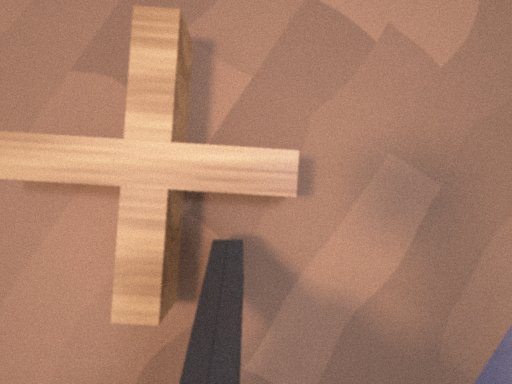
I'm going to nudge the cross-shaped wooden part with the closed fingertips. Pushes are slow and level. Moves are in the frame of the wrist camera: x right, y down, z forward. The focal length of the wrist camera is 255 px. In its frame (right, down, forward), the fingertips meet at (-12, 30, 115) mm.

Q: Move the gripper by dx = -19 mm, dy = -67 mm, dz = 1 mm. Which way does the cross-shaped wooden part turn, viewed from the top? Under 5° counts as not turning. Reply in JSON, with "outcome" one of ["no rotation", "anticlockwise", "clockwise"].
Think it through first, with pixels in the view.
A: The push goes from (229, 258) to (188, 111).
In the view, it goes mostly up.
The center of mass is at (157, 167).
The push's line passes right of the center of mass.
Pushing up, right of the center of mass, turns it counterclockwise.
Answer: {"outcome": "anticlockwise"}

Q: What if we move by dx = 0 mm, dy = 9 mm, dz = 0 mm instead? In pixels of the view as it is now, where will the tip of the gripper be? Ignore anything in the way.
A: (229, 278)

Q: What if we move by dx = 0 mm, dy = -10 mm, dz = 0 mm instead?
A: (229, 237)

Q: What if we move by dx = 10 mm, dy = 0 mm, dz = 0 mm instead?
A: (252, 258)
